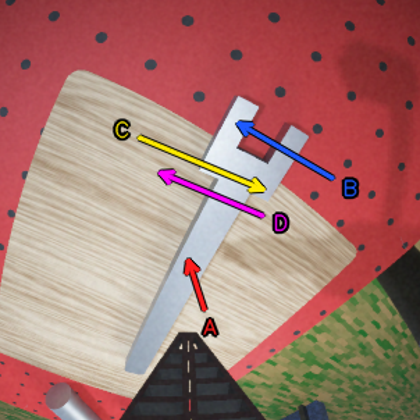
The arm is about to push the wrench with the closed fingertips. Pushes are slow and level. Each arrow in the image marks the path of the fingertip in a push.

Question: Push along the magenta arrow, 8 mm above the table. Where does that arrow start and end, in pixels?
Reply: From [262, 215] to [160, 173]

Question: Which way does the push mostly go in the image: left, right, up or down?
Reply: left

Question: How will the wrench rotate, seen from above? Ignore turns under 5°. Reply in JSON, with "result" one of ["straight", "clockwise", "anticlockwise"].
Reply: {"result": "anticlockwise"}
